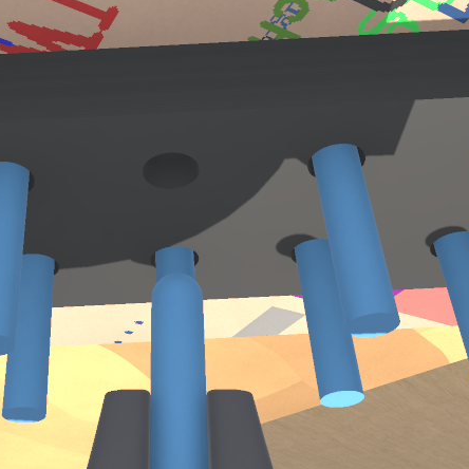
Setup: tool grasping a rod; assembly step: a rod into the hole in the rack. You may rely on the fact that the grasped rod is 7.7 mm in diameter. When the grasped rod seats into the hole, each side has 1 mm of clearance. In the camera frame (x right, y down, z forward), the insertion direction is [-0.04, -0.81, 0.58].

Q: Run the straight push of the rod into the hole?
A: Not yet. Tilt the rod's tail end 2.3 degrees right, pivoting on its leading end. Then guide it straight in.
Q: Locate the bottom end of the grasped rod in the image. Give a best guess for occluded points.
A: [176, 276]
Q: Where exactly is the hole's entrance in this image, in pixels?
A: [170, 171]
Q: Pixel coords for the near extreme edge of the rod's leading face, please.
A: [176, 270]
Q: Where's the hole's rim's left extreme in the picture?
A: [142, 172]
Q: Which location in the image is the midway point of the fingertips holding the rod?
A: [178, 401]
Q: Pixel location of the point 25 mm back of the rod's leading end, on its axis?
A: [178, 439]
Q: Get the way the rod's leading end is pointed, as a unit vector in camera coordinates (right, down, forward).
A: [0.00, -0.81, 0.58]
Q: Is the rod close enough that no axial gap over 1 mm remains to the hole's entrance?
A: No
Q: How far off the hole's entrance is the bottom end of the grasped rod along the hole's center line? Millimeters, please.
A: 21.2 mm
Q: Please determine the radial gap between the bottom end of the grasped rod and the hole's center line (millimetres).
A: 0.7 mm
